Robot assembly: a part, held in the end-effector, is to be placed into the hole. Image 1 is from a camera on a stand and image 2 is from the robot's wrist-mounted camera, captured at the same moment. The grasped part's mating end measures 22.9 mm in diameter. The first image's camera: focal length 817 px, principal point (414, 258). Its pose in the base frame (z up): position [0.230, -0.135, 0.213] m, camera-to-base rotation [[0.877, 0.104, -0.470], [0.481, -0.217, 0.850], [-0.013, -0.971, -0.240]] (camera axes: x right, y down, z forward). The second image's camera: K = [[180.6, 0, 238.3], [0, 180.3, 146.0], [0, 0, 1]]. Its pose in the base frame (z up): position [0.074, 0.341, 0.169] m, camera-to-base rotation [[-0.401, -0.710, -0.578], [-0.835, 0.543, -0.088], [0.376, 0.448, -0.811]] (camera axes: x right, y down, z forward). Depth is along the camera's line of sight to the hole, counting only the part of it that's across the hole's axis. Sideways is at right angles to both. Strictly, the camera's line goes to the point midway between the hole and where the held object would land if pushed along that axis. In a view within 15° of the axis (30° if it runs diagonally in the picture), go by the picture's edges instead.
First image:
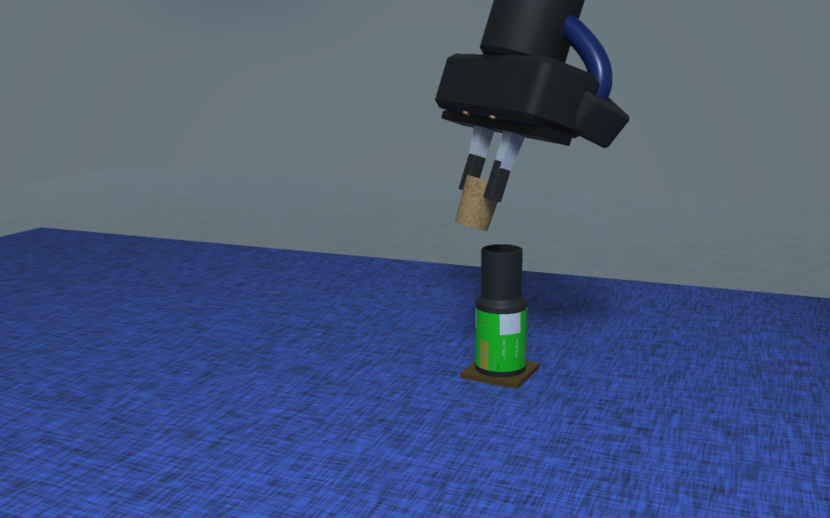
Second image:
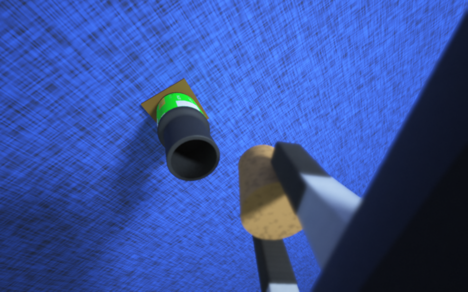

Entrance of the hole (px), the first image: (501, 248)
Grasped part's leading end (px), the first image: (471, 226)
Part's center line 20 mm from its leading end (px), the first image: (480, 196)
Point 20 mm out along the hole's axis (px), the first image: (502, 219)
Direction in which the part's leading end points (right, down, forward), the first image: [-0.29, 0.95, 0.12]
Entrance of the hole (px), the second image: (194, 159)
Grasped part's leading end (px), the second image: (260, 165)
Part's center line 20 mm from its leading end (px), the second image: (270, 192)
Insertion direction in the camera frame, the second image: [-0.38, -0.45, 0.81]
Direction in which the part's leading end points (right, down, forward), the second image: [-0.07, -0.41, 0.91]
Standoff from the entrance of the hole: 19 mm
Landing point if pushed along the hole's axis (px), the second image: (244, 147)
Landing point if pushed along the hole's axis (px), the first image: (471, 255)
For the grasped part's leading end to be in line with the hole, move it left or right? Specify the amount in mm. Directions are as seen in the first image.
Right, 20 mm
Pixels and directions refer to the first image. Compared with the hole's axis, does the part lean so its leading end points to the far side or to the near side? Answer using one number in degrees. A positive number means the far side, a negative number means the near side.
-8
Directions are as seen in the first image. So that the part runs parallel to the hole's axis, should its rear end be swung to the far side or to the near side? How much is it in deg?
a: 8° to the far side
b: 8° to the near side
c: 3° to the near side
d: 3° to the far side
b
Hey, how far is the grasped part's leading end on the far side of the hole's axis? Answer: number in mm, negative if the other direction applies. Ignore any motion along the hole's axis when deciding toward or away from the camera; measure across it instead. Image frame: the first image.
-19
